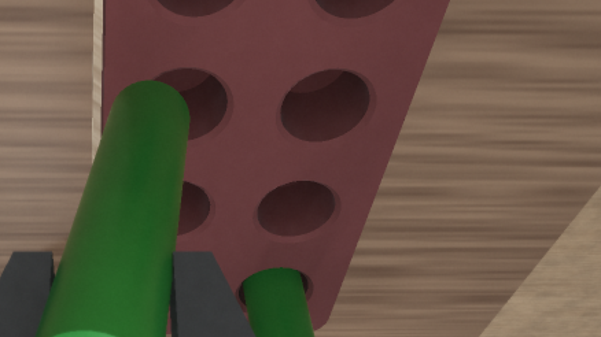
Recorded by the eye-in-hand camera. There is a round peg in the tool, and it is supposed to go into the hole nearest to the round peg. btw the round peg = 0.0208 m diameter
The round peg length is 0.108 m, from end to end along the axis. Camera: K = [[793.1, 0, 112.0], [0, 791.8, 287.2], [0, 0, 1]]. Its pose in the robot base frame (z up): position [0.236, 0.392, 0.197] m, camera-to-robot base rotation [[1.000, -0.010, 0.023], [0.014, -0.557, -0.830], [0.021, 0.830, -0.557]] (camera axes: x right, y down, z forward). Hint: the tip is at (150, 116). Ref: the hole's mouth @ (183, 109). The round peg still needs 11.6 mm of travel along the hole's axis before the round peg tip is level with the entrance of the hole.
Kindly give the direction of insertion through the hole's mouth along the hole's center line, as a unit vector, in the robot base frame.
[0.00, -0.11, -0.99]

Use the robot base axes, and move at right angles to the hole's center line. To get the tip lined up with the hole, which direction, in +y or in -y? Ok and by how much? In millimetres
-y, 6.7 mm

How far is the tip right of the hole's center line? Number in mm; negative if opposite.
-9.1

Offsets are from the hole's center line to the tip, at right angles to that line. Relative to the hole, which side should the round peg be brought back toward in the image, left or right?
Right

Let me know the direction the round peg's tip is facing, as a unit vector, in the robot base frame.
[0.15, -0.37, -0.92]

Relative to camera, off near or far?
Near

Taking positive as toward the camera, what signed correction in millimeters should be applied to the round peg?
-8.3 mm

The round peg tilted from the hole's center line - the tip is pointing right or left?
Right

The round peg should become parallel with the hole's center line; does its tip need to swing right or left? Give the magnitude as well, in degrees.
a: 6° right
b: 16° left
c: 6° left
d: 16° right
c

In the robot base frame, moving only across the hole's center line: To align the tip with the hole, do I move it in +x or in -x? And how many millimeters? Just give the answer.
+x, 10.2 mm

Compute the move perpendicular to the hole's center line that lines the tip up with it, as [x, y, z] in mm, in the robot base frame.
[10.2, -6.7, 0.7]

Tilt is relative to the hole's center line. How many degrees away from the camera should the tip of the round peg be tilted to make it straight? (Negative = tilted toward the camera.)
-16°

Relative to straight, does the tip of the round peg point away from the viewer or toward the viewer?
away
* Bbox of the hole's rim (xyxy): [139, 72, 228, 144]
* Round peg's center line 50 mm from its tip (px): (130, 207)
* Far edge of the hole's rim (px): (186, 144)
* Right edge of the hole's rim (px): (228, 104)
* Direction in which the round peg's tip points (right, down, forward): [0.12, -0.56, 0.82]
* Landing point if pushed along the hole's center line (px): (147, 89)
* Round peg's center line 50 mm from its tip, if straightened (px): (162, 257)
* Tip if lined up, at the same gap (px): (187, 136)
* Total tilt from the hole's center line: 17°
